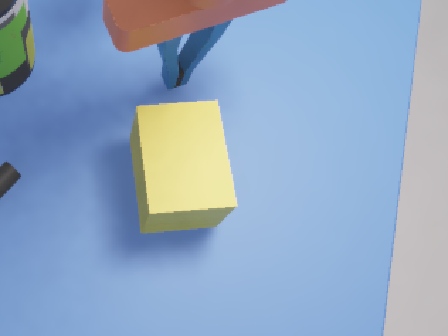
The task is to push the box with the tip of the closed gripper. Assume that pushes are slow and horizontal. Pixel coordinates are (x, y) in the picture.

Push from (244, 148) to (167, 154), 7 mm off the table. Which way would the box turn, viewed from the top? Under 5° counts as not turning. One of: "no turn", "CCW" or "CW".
CCW
